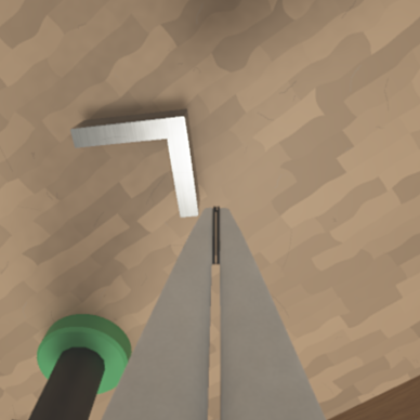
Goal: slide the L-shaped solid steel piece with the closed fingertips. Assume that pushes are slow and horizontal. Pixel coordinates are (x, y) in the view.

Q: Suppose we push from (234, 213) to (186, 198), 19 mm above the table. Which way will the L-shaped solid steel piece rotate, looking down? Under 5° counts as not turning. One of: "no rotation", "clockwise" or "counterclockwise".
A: clockwise

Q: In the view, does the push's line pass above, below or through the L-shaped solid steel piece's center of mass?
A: Below it

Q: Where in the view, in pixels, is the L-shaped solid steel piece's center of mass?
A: (156, 147)

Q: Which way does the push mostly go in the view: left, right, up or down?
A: left
